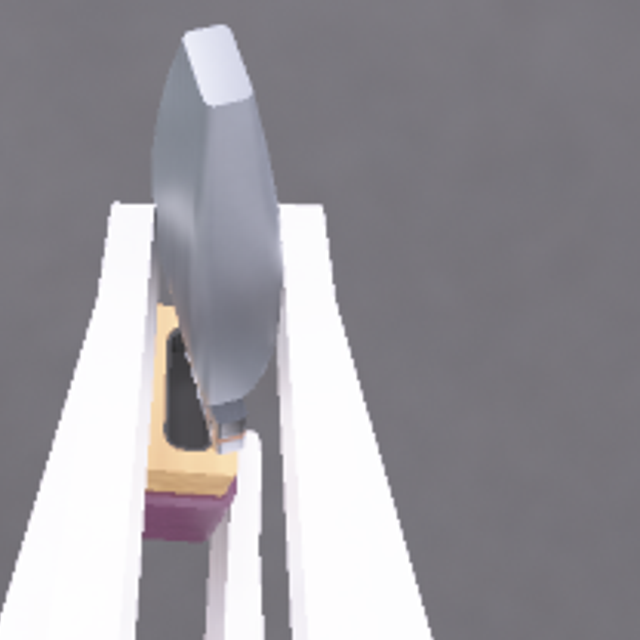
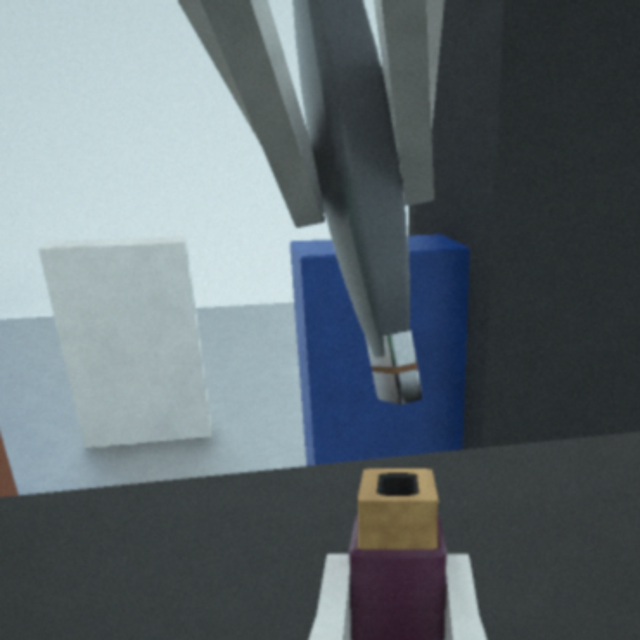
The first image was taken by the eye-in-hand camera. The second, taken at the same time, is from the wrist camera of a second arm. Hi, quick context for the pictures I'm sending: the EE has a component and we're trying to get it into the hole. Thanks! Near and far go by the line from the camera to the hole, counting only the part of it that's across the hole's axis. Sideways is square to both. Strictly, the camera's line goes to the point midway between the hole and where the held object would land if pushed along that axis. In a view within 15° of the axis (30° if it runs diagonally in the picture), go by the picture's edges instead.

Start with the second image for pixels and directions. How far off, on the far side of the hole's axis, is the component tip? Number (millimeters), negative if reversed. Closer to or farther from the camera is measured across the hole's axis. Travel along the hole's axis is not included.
-7.6
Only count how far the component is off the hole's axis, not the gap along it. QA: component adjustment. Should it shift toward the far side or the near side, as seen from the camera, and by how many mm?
Far side, 7.6 mm
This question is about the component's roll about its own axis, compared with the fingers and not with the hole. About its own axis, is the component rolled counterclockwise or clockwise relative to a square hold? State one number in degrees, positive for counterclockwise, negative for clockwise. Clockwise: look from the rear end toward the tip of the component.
16.3
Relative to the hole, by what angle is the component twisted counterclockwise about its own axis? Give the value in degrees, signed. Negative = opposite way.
16.3
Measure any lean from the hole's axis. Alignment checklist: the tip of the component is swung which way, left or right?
right
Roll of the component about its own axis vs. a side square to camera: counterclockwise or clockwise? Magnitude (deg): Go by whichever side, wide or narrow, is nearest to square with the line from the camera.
Counterclockwise, 15.1°
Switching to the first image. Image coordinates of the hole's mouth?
(191, 387)
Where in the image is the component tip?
(214, 399)
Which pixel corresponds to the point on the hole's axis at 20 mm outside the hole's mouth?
(222, 319)
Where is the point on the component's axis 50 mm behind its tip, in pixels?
(216, 160)
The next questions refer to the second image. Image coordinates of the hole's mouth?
(397, 483)
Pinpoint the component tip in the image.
(399, 399)
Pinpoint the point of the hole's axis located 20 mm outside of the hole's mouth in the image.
(397, 360)
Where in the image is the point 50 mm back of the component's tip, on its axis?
(328, 23)
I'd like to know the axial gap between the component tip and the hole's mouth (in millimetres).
14.8 mm
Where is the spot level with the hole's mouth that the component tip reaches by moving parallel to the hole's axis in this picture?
(399, 495)
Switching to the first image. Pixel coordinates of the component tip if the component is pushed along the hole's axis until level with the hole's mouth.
(192, 445)
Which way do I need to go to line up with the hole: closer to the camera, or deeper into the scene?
Deeper into the scene.
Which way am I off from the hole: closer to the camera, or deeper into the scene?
Closer to the camera.
